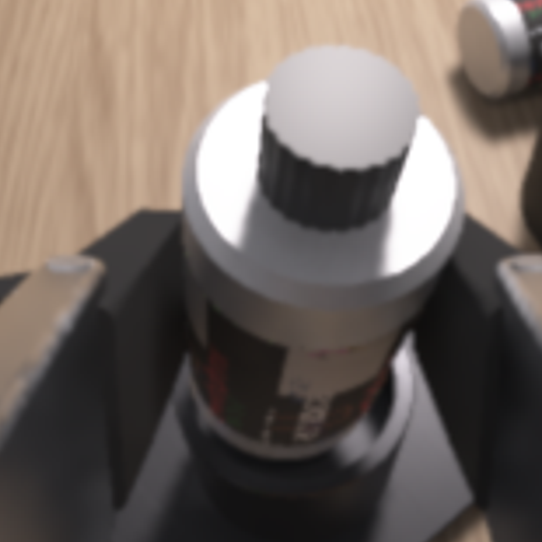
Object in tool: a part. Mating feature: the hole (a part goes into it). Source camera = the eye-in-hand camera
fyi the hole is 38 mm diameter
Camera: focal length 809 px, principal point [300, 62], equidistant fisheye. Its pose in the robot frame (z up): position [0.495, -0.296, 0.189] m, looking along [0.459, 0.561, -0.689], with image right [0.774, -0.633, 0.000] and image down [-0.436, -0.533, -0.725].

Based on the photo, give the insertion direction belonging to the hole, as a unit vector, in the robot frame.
[0.00, 0.00, -1.00]
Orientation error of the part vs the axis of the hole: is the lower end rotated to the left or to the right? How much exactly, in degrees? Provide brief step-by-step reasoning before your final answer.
Lower end at [282, 374]
50 mm back along its center line: [313, 233]
If it were straight, that would be at [275, 213]
The difference has a component of 37.8 px to the right
At about 7.81 px/mm, that's 37.8 / 7.81 = 4.8 mm
Its upper end leans asin(4.8 / 50) = 6° that way, so its lower end points to the left
Answer: 6° left
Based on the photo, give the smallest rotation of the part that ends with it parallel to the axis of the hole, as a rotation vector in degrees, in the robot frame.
[-6, -2, 0]
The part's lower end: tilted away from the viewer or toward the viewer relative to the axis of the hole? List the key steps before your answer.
Lower end at [282, 374]
50 mm back along its center line: [313, 233]
If it were straight, that would be at [275, 213]
The difference has a component of 20.0 px toward the viewer
At about 6.35 px/mm, that's 20.0 / 6.35 = 3.1 mm
Its upper end leans asin(3.1 / 50) = 4° that way, so its lower end points away from the viewer
Answer: away
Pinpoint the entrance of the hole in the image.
[293, 382]
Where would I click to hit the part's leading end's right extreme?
[362, 373]
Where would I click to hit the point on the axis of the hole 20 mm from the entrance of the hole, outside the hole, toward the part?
[292, 333]
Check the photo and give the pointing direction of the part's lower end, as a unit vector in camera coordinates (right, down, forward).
[-0.10, 0.68, 0.73]
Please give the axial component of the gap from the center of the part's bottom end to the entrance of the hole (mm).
3.6
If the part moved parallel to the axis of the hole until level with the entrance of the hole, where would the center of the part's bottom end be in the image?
[282, 381]
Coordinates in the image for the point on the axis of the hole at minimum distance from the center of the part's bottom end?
[293, 374]
